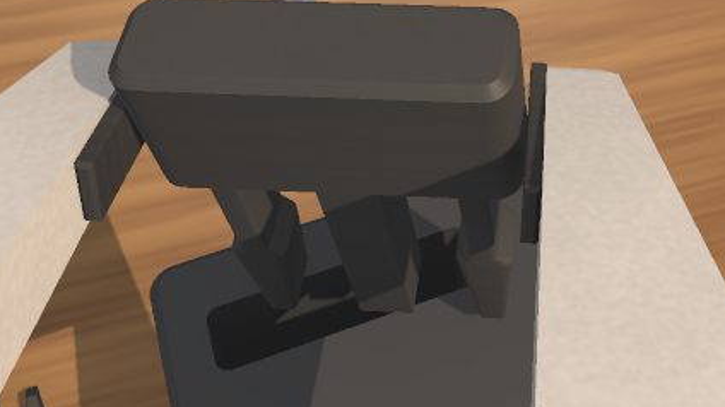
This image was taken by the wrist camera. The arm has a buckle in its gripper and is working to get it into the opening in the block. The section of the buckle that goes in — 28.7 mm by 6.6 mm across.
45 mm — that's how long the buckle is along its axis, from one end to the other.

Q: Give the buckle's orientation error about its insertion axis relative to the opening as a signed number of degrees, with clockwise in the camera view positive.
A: 26°
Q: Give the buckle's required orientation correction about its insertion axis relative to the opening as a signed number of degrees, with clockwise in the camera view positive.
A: -26°
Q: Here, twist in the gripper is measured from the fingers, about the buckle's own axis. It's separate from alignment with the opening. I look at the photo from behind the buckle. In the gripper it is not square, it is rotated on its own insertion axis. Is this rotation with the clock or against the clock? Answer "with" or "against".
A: with
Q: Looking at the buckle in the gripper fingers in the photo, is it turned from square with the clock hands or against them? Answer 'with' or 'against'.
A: with
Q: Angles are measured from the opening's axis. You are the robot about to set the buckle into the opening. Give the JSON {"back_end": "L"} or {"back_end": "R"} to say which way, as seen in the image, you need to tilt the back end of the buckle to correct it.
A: {"back_end": "R"}
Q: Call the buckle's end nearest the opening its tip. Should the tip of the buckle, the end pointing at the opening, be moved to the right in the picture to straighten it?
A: No
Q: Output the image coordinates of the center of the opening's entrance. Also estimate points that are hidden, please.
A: (346, 295)
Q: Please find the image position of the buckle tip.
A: (392, 285)
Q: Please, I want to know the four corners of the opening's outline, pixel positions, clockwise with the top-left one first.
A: (203, 310), (462, 223), (484, 280), (217, 374)
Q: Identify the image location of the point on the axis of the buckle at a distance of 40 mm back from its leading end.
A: (324, 73)
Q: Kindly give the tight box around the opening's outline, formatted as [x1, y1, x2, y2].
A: [203, 223, 484, 374]
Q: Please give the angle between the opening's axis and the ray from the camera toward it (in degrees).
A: 27 degrees
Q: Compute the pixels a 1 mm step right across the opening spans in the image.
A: 9.3
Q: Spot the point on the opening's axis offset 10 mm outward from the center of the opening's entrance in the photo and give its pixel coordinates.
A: (336, 251)
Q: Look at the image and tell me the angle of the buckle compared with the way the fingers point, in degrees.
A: 69 degrees
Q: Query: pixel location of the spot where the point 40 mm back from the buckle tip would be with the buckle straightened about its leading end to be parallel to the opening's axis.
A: (356, 65)
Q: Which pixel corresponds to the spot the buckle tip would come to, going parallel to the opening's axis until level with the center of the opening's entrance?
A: (393, 293)
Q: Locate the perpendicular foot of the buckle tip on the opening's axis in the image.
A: (344, 287)
